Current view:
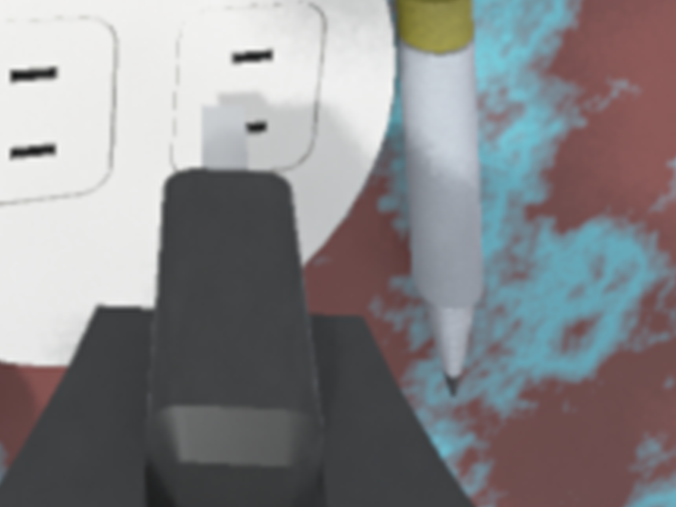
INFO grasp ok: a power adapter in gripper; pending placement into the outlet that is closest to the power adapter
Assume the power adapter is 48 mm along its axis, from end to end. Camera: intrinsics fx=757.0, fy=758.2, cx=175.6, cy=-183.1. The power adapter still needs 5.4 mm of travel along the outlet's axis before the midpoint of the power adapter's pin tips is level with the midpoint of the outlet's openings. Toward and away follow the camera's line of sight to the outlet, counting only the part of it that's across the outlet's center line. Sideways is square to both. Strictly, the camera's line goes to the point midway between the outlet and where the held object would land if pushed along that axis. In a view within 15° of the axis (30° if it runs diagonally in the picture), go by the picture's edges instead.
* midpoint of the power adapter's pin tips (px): x=221, y=140
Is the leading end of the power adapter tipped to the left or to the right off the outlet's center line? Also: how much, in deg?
right, 18°
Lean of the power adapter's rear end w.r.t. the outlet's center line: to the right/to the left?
left
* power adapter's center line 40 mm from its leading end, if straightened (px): x=337, y=392
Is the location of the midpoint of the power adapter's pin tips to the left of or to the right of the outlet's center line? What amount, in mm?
left, 7.1 mm
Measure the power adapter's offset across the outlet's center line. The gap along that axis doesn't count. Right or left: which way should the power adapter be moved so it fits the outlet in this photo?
right
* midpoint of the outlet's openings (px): x=249, y=93
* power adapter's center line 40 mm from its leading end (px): x=228, y=445
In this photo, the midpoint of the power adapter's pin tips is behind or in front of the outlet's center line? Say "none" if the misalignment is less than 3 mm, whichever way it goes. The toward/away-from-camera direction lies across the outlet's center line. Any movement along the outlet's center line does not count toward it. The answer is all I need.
none
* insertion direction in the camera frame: [-0.24, -0.23, 0.94]
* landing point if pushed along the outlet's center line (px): x=211, y=118
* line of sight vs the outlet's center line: 38°
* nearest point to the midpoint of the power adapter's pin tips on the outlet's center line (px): x=261, y=113
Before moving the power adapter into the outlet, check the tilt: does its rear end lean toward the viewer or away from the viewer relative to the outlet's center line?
away
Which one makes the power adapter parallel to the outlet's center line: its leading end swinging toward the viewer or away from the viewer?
away
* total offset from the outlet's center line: 7.2 mm
